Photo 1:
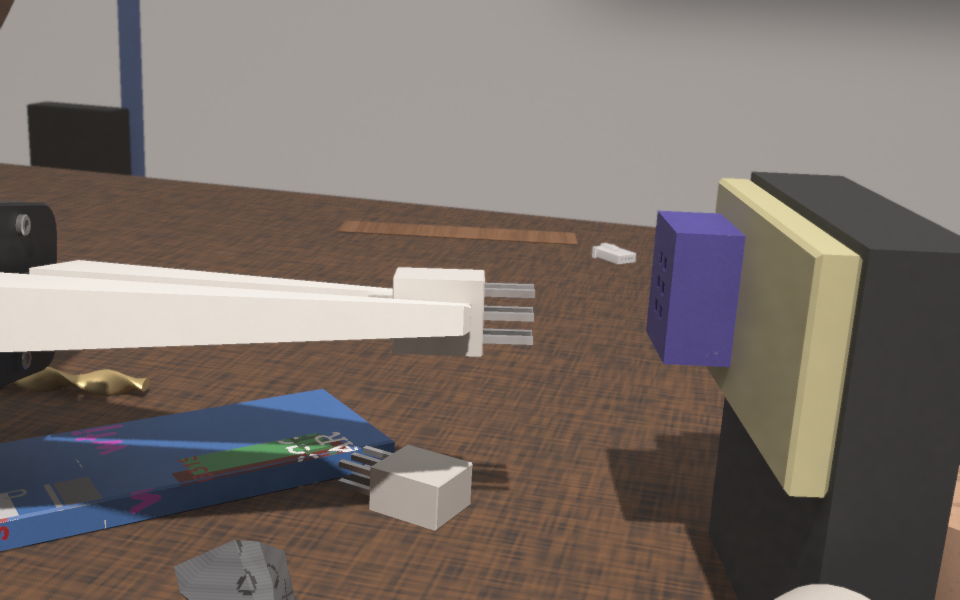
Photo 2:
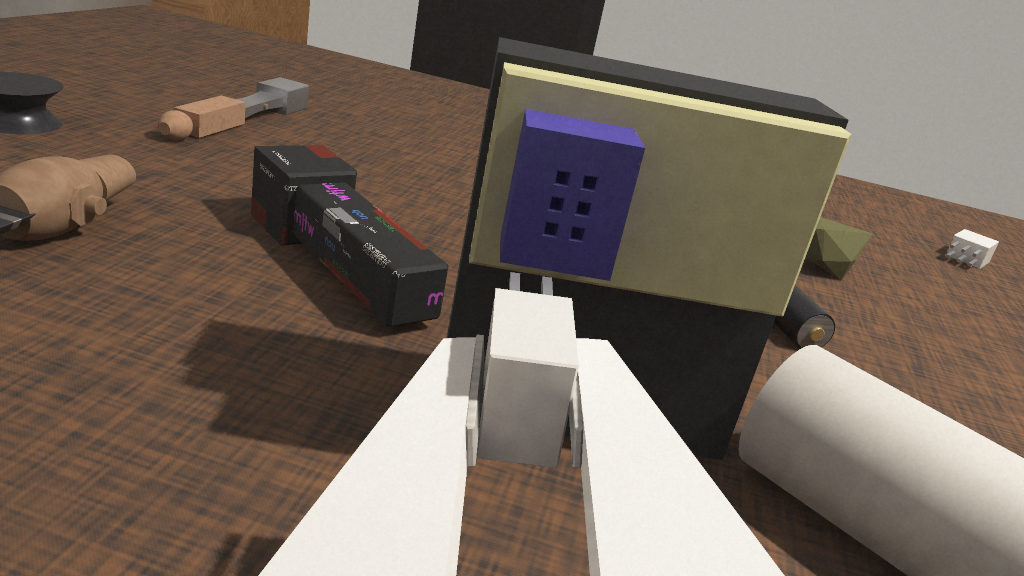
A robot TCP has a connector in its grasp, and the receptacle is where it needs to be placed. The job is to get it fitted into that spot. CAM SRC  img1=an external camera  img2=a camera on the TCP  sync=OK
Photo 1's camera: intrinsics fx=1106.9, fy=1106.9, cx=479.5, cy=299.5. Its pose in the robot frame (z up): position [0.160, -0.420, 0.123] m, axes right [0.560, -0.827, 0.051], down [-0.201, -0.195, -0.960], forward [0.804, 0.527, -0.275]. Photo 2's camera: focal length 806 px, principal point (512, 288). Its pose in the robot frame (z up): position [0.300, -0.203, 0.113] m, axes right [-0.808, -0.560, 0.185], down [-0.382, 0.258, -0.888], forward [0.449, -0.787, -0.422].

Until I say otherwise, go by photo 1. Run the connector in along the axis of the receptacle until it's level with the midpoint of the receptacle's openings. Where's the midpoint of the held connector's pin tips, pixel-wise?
(650, 319)
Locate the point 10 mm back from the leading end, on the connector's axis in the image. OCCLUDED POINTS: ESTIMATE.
(486, 312)
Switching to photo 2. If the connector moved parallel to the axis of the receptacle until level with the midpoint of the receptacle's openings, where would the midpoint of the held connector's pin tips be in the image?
(523, 247)
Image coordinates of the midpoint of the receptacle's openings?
(570, 206)
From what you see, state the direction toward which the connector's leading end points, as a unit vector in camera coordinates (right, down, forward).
[0.02, -0.44, 0.90]
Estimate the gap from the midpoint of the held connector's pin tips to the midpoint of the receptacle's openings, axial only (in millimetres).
25.1 mm
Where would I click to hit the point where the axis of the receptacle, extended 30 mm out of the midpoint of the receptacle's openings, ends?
(583, 274)
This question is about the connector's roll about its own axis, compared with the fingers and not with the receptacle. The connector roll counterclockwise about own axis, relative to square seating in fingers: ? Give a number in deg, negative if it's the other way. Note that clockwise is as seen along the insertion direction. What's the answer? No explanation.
-8
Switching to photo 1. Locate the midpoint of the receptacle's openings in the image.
(660, 285)
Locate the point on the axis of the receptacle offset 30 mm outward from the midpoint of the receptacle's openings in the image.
(514, 278)
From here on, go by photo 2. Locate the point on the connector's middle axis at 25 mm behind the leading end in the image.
(525, 394)
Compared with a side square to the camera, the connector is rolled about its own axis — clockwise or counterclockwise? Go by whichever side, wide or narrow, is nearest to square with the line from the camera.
Clockwise
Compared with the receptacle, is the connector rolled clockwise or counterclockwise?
Counterclockwise
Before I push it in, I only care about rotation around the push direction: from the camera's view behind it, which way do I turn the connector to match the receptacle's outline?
Clockwise
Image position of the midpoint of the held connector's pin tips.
(526, 307)
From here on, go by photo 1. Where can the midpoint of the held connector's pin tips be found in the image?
(533, 314)
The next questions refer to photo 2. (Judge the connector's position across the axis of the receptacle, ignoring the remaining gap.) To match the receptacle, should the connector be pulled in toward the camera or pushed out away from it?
Pulled in
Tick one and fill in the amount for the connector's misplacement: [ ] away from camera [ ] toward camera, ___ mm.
Away from camera, 6.9 mm
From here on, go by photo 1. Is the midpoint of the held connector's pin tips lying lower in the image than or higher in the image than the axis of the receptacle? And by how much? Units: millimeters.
Lower, 7.3 mm
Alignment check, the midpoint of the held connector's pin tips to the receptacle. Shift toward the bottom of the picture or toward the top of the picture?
Up
